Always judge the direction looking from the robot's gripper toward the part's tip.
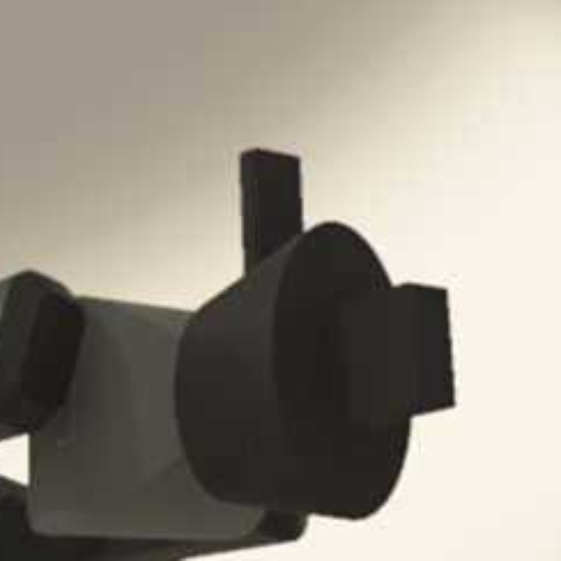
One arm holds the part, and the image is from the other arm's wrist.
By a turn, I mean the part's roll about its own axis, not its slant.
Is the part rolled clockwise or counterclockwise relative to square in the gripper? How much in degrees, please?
clockwise, 16°
